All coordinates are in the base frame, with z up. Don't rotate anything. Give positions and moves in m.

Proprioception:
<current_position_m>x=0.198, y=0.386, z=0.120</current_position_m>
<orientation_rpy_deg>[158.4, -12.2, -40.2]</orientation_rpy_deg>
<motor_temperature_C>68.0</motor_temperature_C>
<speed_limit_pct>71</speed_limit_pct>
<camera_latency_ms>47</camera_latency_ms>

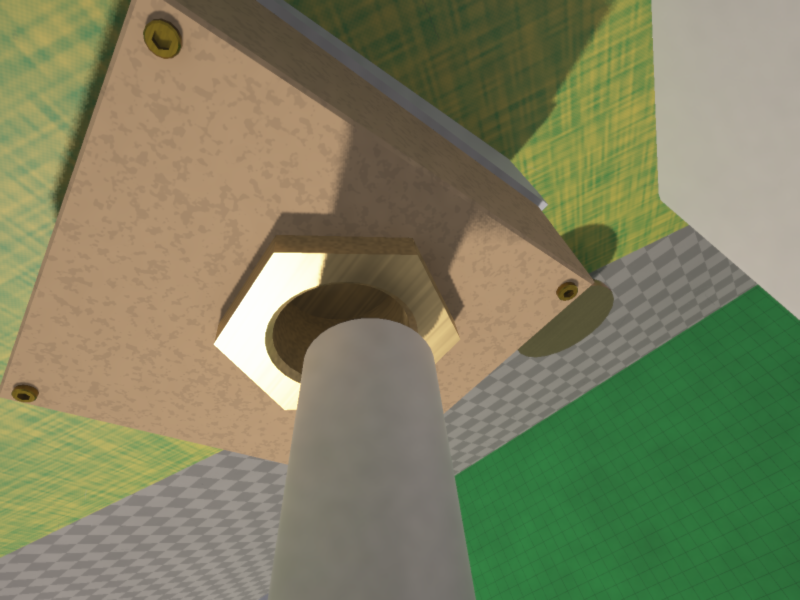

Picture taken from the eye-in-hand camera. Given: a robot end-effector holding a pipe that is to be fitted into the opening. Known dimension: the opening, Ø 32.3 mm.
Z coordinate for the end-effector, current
0.120 m
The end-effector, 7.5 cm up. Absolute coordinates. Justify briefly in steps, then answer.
Now at x=0.198, y=0.386, z=0.120
Move by x=0.000, y=0.000, z=0.075
x: 0.198 + 0.000 = 0.198
y: 0.386 + 0.000 = 0.386
z: 0.120 + 0.075 = 0.195
Final answer: x=0.198, y=0.386, z=0.195
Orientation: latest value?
[158.4, -12.2, -40.2]
